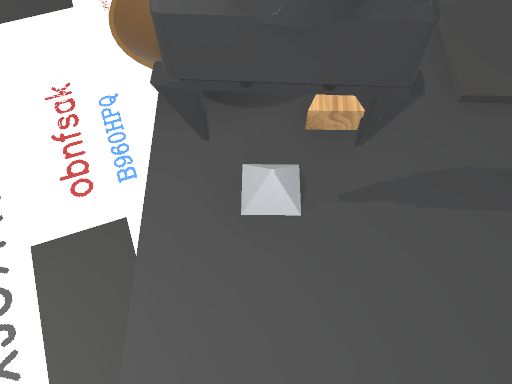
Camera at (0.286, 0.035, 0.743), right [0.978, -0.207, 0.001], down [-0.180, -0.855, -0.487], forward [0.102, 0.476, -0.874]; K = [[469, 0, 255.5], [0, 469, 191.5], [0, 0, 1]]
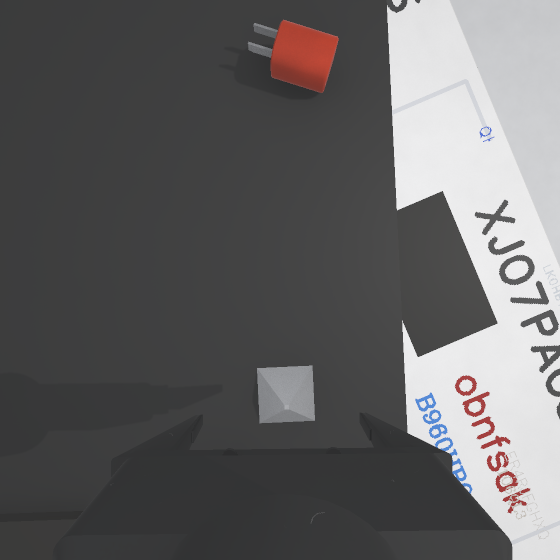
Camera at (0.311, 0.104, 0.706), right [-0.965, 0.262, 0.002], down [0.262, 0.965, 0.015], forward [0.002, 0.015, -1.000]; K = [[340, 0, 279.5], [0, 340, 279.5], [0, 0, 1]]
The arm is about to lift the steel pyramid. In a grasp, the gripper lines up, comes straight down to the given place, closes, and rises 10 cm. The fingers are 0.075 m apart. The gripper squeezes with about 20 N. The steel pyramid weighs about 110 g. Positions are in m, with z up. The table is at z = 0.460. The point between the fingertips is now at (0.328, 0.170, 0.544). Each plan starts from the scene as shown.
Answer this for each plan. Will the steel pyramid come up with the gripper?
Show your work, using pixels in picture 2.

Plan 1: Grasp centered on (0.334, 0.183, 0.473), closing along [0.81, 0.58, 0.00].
Open fingertips: (243, 437) and (312, 352)
Their height above the table: 0.013 m
Way in: clear.
The fingers overlap it by 0.007 m from their tips.
They meet a corner or a slope.
That's too steep for friction to hold.
Answer: No.

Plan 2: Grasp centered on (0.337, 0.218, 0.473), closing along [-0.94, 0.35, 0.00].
Open fingertips: (232, 438) and (340, 448)
Their height above the table: 0.013 m
Way in: clear.
Between the pads: nothing. They close 0.015 m to the side of it.
Answer: No.
